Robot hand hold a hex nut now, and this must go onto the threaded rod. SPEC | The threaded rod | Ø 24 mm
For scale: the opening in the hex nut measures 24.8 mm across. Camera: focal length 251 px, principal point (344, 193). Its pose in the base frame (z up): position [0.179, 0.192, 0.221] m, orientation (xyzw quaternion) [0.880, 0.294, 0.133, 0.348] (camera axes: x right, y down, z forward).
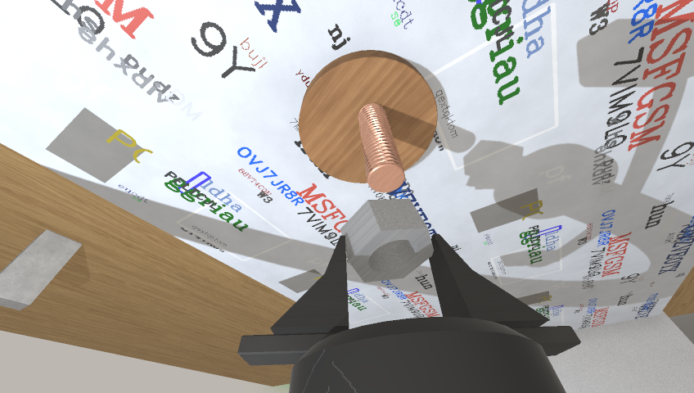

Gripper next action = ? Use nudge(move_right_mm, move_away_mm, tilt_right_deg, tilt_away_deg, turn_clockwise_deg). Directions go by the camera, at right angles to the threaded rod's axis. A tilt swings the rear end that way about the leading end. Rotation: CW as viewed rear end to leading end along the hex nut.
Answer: nudge(8.4, -3.6, -11, 2, 0)
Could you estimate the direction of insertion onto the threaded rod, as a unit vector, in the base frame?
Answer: [0.00, 0.00, -1.00]
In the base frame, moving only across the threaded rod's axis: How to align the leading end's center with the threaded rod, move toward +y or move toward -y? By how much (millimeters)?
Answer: +y, 9 mm
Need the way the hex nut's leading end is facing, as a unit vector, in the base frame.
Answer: [-0.09, -0.16, -0.98]
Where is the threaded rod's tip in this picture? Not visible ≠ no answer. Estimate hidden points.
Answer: (386, 179)
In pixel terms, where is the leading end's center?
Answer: (380, 226)
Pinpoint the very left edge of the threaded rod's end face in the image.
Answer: (369, 183)
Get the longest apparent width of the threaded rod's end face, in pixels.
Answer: 36 px
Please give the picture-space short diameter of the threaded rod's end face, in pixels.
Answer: 26 px
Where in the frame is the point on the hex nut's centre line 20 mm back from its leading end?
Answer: (393, 256)
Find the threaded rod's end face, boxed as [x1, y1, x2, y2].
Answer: [368, 165, 404, 192]
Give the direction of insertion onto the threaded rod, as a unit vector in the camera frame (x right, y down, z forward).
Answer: [-0.03, -0.69, 0.72]
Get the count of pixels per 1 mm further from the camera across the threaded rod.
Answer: 1.2
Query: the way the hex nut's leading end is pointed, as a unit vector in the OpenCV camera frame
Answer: [-0.20, -0.62, 0.76]
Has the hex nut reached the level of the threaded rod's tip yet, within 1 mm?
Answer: no
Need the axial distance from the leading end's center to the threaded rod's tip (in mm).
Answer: 32 mm
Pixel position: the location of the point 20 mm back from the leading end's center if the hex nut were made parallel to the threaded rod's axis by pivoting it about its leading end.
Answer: (385, 259)
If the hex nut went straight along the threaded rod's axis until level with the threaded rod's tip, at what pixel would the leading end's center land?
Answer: (373, 186)
